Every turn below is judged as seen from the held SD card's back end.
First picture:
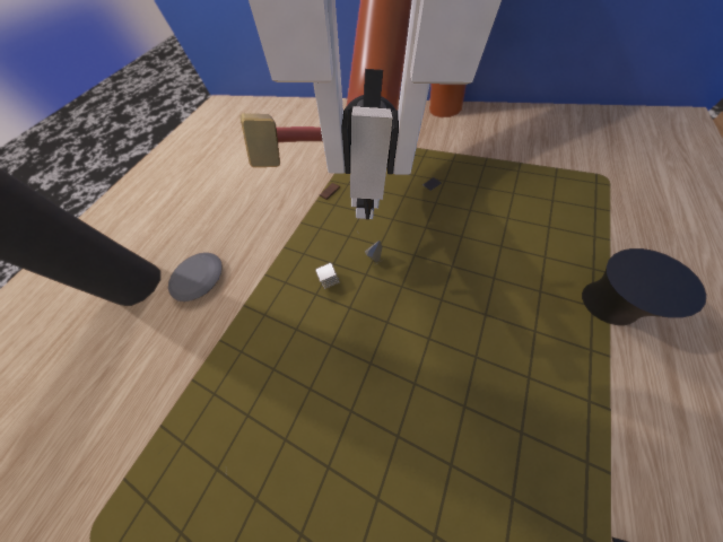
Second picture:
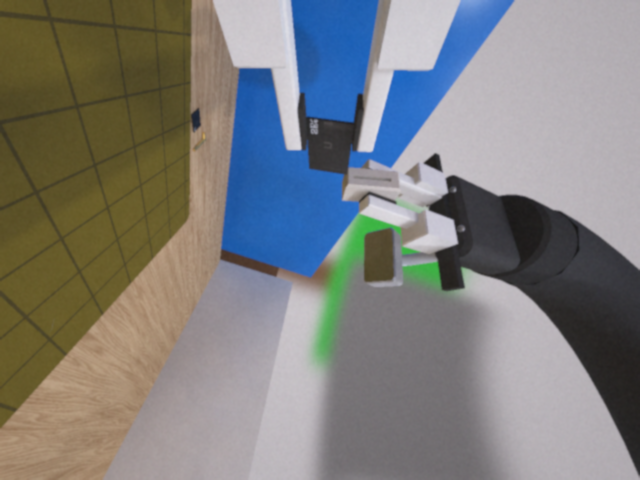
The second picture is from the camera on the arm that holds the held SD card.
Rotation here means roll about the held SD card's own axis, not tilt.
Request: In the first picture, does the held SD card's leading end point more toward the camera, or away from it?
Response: toward
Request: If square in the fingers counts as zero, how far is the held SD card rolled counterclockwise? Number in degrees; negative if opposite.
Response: -10
